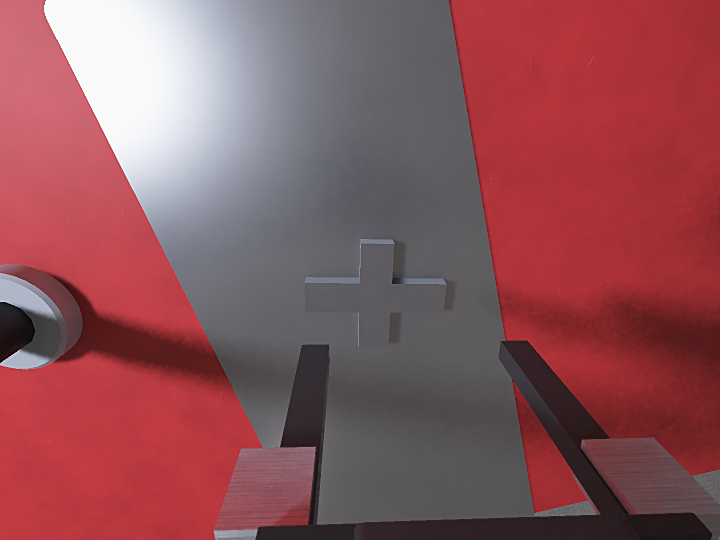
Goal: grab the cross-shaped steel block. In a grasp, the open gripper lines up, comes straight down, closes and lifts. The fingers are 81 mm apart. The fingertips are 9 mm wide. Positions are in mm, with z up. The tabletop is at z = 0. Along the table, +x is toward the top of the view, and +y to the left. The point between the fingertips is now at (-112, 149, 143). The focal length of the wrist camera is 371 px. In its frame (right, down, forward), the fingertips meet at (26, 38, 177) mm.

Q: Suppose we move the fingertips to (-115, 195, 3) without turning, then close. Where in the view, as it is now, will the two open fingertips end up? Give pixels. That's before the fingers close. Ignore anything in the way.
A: (281, 260) and (379, 258)

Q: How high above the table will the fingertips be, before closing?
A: 3 mm

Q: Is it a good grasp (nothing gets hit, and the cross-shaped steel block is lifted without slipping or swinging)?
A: No.

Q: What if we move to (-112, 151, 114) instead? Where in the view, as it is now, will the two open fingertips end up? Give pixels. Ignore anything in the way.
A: (328, 321) and (475, 318)

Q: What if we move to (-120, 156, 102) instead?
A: (320, 325) and (457, 322)

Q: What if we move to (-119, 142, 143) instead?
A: (343, 363) and (509, 360)

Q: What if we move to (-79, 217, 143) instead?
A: (170, 290) and (355, 287)
